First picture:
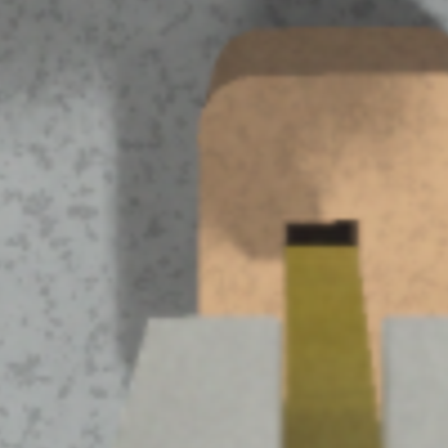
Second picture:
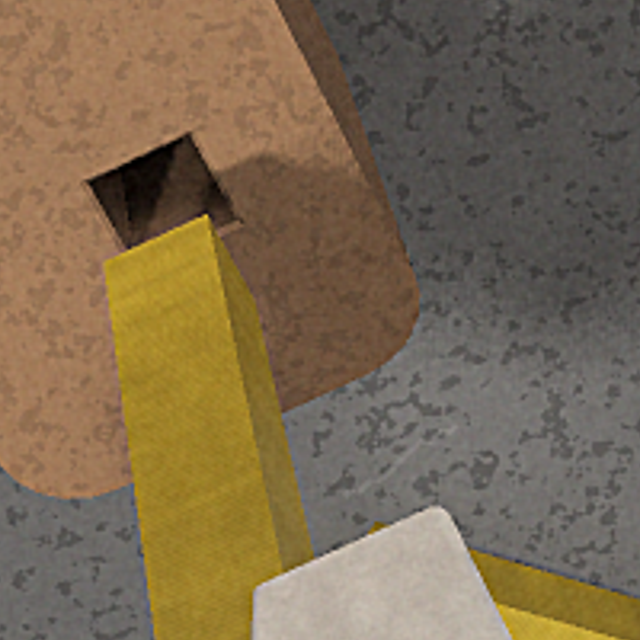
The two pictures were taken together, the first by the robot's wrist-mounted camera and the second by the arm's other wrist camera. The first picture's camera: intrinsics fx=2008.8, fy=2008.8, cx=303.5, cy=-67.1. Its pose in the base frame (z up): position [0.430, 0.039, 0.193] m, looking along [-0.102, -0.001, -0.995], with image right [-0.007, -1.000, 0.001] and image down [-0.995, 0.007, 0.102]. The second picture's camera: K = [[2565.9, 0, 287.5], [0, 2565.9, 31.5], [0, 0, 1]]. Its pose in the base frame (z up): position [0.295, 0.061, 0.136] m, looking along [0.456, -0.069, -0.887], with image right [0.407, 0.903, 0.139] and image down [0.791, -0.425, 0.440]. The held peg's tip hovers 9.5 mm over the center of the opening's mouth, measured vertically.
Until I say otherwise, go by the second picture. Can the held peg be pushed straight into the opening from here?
Yes. It's lined up and straight, so push it straight in.

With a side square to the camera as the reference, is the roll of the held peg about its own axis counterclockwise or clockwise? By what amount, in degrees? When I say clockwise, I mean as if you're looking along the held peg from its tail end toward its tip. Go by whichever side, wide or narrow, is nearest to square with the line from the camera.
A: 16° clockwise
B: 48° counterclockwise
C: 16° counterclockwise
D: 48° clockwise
C
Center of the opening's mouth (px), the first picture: [321, 256]
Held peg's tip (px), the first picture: [321, 281]
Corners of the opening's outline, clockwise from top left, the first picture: [285, 221], [357, 221], [357, 291], [285, 292]
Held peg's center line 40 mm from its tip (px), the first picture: [329, 423]
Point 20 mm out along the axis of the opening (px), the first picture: [323, 313]
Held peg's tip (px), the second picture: [179, 281]
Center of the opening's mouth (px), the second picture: [163, 204]
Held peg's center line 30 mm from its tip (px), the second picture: [236, 590]
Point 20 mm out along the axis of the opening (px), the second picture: [196, 376]
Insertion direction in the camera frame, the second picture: [-0.14, -0.44, 0.89]
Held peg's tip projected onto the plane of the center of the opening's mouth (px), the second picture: [164, 204]
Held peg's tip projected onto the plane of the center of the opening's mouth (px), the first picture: [320, 256]
